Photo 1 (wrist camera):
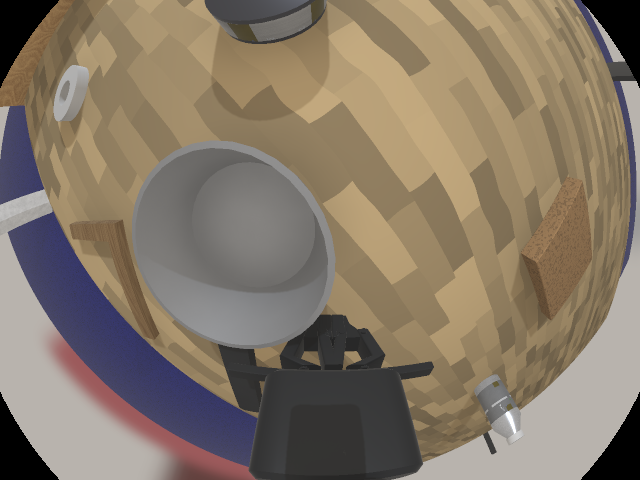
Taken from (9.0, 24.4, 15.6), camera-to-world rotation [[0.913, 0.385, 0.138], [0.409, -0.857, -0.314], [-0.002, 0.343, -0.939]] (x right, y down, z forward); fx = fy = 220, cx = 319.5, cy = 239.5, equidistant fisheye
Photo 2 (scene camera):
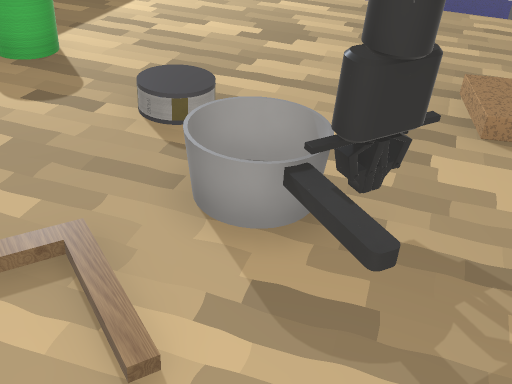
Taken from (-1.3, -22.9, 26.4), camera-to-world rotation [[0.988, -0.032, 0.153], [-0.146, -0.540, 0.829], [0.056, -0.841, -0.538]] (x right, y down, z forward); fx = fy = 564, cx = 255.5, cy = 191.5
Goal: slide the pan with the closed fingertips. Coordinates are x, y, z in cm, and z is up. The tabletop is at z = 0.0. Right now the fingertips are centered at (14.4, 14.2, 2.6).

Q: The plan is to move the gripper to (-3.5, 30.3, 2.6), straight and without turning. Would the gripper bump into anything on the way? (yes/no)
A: yes

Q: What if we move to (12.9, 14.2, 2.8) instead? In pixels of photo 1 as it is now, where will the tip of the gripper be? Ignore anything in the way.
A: (312, 318)

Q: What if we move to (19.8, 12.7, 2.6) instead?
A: (378, 350)
